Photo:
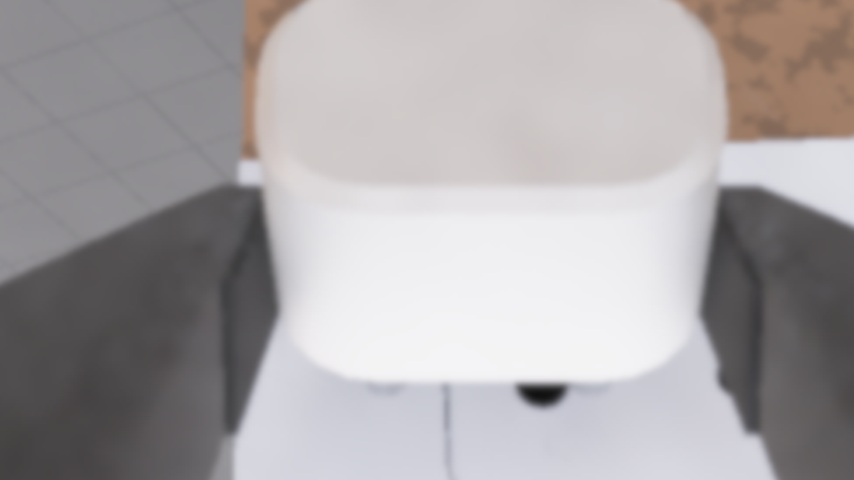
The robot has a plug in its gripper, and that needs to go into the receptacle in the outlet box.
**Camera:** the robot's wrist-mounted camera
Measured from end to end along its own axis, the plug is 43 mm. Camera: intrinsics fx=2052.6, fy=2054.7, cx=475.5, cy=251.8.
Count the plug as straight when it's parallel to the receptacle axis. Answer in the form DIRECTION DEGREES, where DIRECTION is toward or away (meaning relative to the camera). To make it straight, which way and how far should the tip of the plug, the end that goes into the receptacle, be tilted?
away 3.2
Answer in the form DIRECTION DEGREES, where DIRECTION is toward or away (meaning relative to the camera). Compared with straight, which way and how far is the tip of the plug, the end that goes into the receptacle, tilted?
toward 3.2
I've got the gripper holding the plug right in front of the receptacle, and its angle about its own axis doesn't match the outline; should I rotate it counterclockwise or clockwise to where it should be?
Rotate it 2.7° counterclockwise.
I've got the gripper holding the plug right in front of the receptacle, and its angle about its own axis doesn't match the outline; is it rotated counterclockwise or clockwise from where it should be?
It's rotated 2.7° clockwise from where it should be.
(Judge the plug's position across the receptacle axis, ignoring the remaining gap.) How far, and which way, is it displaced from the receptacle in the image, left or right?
14.4 mm left
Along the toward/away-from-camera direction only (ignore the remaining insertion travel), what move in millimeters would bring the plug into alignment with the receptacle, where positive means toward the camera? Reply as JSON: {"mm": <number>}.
{"mm": -2.5}
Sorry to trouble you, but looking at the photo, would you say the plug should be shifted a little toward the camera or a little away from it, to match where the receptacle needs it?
away
